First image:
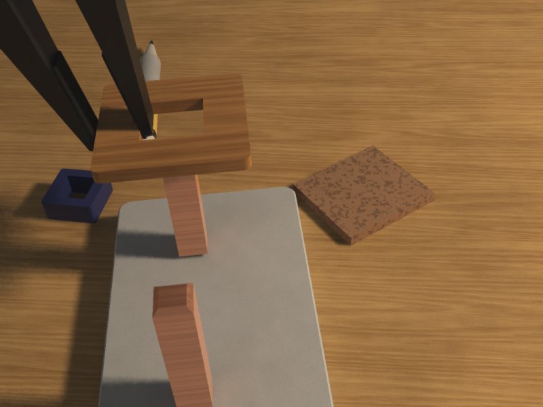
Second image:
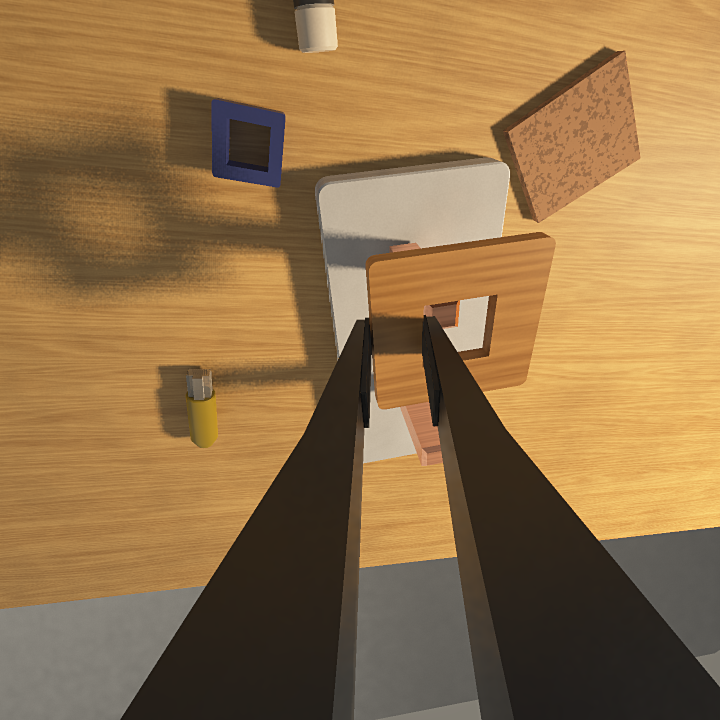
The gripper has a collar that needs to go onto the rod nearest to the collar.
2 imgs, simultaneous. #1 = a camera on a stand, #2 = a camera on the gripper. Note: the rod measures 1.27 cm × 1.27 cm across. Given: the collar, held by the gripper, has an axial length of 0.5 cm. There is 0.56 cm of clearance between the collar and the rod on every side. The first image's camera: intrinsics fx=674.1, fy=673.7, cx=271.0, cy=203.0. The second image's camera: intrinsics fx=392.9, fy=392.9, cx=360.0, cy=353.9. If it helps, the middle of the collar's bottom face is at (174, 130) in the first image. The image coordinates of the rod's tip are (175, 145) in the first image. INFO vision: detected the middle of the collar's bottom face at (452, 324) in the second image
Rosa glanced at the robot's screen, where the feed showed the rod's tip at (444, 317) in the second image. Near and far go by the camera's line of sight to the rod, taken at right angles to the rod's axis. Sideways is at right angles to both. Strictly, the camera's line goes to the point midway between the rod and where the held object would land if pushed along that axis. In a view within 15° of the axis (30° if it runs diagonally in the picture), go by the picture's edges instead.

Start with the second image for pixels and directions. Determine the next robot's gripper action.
It's lined up and straight, so guide it straight on.
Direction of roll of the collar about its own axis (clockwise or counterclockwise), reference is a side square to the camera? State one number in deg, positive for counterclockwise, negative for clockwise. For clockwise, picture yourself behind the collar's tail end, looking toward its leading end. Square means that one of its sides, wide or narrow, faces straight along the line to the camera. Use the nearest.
-32
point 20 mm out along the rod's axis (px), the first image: (167, 102)
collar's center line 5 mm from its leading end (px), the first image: (172, 119)
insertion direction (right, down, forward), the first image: [0.05, 0.73, 0.68]
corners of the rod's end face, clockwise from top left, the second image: (432, 307), (456, 304), (455, 325), (431, 329)
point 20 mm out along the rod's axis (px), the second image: (465, 348)
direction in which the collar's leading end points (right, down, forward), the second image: [-0.17, -0.56, 0.81]
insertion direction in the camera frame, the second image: [-0.17, -0.57, 0.81]
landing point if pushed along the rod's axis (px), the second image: (445, 314)
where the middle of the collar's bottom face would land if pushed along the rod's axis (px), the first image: (176, 143)
